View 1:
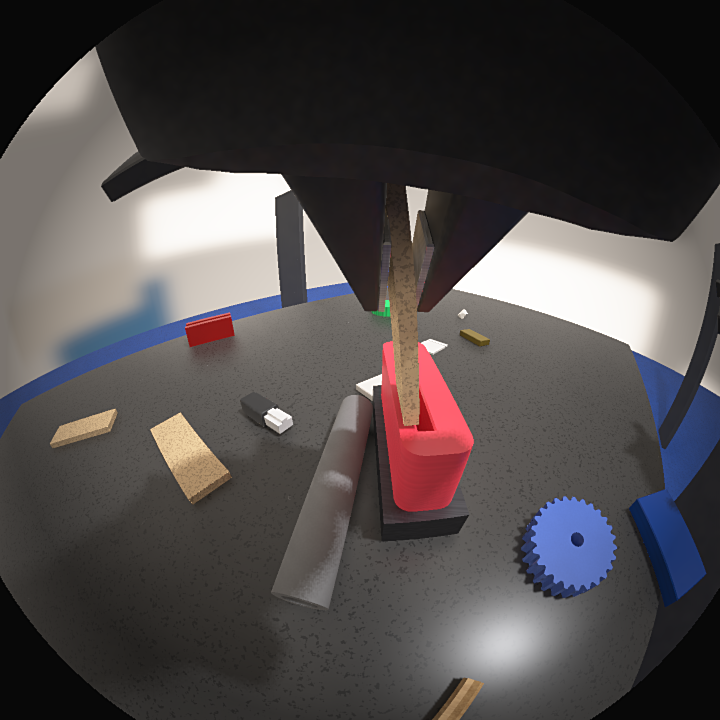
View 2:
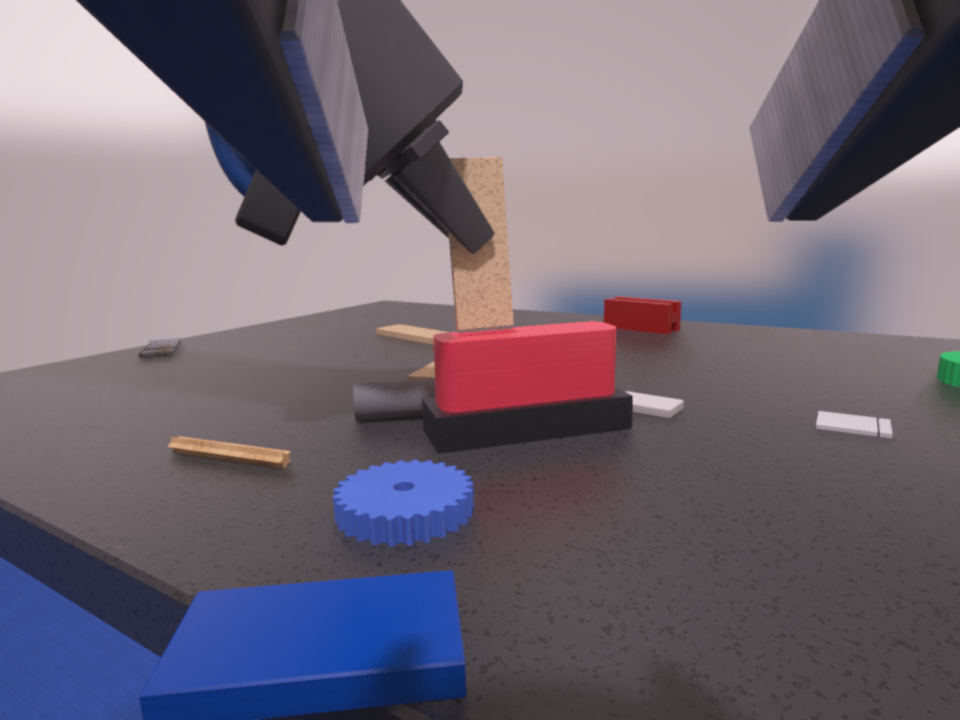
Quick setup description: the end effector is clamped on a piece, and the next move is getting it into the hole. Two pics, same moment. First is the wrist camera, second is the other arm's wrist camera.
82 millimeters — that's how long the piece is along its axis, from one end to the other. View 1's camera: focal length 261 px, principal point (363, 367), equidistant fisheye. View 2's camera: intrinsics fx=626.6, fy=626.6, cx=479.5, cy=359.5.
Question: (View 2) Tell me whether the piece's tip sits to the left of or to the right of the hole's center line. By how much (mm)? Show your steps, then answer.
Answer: Leading end at (484, 327), hole at (487, 333)
Gap along the axis ≈ 1.9 mm
Pushed straight in, it lands at (485, 331)
Its miss has a component of 2.5 px to the left
Scale that way ≈ 2.01 px/mm
Offset = 2.5 / 2.01 = 1.2 mm
Final answer: left, 1.2 mm

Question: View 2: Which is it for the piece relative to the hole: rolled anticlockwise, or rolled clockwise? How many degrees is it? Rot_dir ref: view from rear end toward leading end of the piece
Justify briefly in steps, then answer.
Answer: Across its leading end, its midline runs from (457, 330) to (512, 324)
Matched to the hole, that would run from (457, 330) to (511, 324)
So it's rolled about 1° clockwise
Final answer: clockwise, 1°

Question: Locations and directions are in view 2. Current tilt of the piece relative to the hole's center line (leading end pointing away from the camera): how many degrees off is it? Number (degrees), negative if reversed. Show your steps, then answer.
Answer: If it were straight, the piece would be seen about 80° from end-on
It's seen about 86° from end-on
Its rear end leans 86 - 80 = 6° further from the camera, so its leading end points nearer to the camera
Final answer: -6

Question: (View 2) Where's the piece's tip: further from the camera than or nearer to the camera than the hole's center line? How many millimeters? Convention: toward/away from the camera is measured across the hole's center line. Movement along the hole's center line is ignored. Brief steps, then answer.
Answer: View 2: leading end at (484, 327), hole at (487, 333)
View 1: leading end at (406, 401), hole at (418, 405)
Let g be the gap along the axis, d the offset away from view 2's camera, and s the offset to the right in view 2
s ≈ -1.3 mm
In view 2 it looks 2.8 mm out along the axis: 0.98 g + 0.18 d = 2.8
In view 1 it looks -4.9 mm across the axis (right is positive): -1.0 d + 0.02 s = -4.9
Solving: g = 2.0 mm, d = 4.9 mm
Final answer: further, 4.9 mm
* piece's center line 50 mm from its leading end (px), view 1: (397, 266)
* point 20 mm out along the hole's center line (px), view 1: (424, 358)
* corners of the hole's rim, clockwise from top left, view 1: (405, 385), (418, 385), (434, 429), (417, 430)
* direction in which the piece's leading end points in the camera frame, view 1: [0.12, 0.87, 0.48]
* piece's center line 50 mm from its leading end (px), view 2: (477, 225)
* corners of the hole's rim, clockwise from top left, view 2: (457, 334), (513, 329), (517, 331), (460, 336)
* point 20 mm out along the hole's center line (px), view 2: (486, 292)
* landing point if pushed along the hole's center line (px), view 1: (405, 405)
